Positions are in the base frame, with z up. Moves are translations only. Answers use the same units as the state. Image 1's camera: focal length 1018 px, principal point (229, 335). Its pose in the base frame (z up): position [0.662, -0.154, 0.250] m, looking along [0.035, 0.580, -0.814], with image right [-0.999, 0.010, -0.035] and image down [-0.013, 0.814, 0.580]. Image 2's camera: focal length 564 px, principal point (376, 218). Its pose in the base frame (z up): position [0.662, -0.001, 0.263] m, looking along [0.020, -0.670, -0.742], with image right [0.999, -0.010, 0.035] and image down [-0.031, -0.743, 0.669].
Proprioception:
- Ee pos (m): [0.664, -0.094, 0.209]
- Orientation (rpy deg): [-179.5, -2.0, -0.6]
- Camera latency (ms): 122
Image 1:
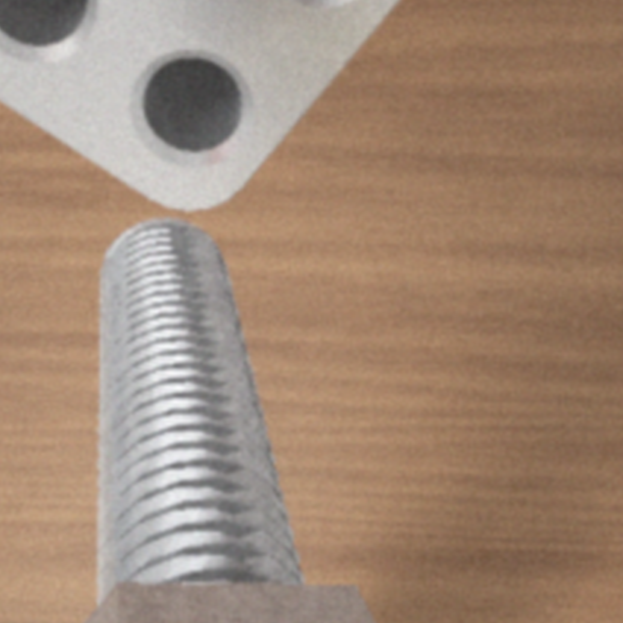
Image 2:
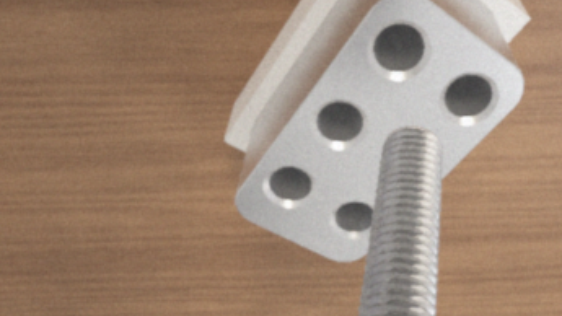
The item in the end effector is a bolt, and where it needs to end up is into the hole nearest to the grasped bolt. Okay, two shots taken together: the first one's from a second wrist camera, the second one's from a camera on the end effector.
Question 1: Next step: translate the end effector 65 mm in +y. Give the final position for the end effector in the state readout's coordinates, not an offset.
[0.664, -0.029, 0.209]
